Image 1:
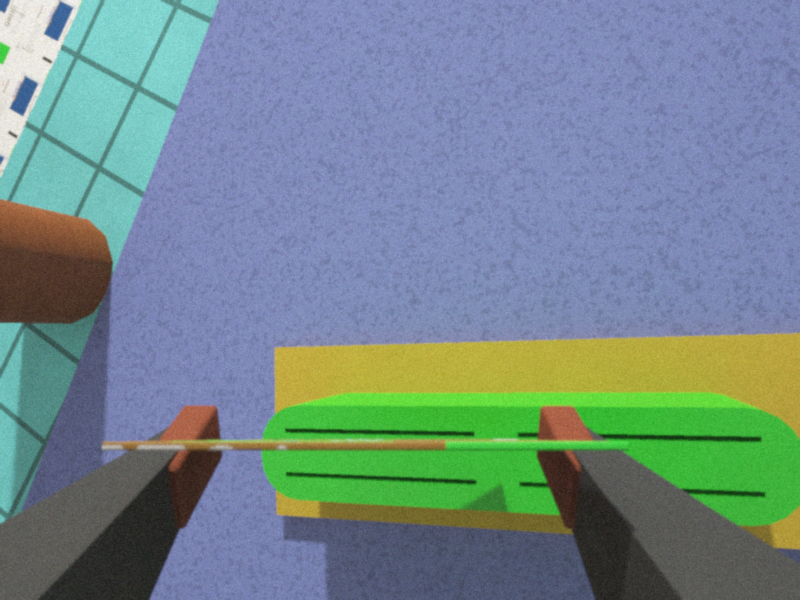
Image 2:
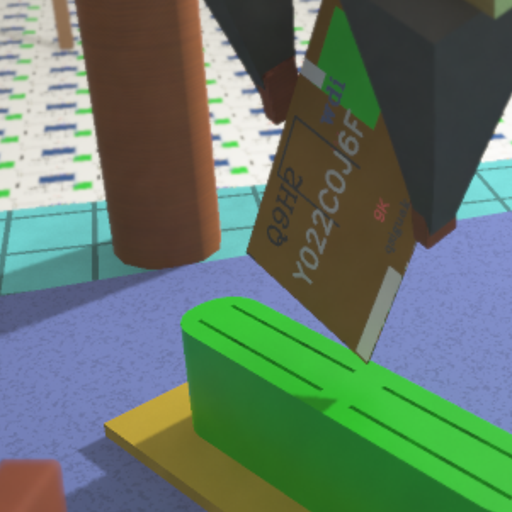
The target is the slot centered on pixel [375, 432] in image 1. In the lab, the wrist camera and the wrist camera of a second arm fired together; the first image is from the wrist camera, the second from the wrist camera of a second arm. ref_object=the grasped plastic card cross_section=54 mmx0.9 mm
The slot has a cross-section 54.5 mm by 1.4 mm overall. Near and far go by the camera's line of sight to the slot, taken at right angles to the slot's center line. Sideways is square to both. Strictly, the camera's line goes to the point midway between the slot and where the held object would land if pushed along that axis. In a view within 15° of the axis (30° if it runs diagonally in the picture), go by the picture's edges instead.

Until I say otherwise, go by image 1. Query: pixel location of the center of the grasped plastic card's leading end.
[385, 441]
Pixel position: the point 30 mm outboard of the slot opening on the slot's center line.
[330, 453]
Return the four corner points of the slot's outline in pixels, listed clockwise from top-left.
[288, 428], [470, 431], [470, 436], [288, 433]
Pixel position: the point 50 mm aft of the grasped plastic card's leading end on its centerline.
[378, 443]
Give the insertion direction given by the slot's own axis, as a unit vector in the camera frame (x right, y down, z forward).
[0.29, 0.06, 0.96]
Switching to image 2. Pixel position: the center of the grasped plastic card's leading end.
[304, 306]
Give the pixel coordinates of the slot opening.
[289, 336]
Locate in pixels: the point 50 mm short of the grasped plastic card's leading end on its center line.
[356, 156]
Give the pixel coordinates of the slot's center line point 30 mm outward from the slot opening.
[284, 245]
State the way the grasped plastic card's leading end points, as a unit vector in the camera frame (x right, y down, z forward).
[-0.33, 0.79, 0.51]
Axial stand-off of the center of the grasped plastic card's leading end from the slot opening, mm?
13.3 mm
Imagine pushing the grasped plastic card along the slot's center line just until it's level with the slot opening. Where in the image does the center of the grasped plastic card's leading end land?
[306, 345]
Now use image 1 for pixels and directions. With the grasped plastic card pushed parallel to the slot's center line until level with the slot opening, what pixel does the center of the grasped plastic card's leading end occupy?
[401, 432]
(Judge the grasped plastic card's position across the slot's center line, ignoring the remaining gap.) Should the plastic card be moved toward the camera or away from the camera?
away from the camera
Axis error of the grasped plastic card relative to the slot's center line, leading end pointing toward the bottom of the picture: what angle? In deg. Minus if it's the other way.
1
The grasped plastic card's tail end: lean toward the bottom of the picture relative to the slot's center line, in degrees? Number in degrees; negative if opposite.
-1
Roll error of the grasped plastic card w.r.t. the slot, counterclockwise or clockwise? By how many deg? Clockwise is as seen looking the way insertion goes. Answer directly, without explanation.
0 degrees
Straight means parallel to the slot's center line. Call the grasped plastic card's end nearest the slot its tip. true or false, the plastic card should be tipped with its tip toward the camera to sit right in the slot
true
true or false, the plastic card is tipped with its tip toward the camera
false
